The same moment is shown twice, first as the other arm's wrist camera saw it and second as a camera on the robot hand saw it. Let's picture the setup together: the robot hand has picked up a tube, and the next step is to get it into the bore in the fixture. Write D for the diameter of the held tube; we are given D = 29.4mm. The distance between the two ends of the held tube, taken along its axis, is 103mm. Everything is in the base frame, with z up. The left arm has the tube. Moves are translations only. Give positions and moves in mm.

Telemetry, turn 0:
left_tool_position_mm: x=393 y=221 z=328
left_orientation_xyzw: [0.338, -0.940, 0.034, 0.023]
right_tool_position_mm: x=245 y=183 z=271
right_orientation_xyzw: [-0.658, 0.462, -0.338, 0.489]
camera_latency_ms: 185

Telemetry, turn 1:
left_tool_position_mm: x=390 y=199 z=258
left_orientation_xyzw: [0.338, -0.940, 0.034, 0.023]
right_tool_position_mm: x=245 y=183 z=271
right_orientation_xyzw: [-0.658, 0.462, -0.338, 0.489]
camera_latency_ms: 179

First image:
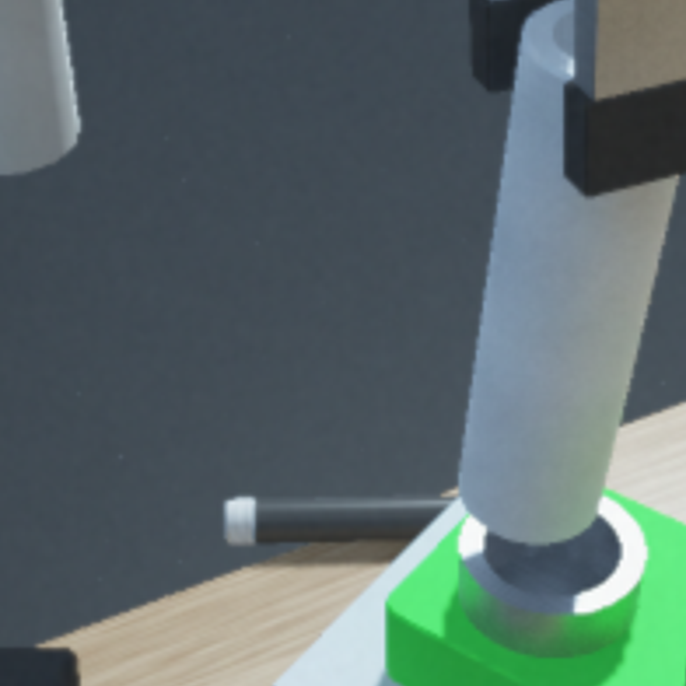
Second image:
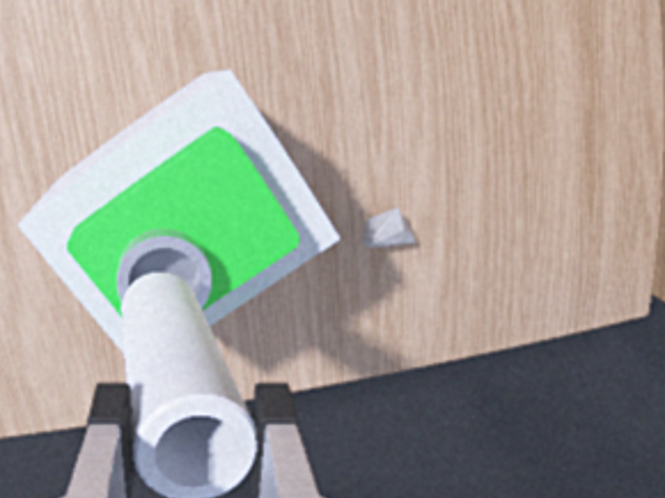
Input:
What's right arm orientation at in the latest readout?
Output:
[-0.658, 0.462, -0.338, 0.489]
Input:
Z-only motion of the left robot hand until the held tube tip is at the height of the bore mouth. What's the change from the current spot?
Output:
x=0 y=0 z=-16
